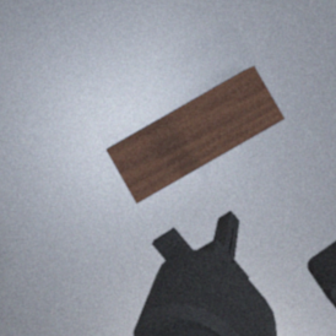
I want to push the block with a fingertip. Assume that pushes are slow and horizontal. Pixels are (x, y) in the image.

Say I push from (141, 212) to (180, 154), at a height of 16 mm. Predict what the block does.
It slides, and turns clockwise by about 15° (seen from above).
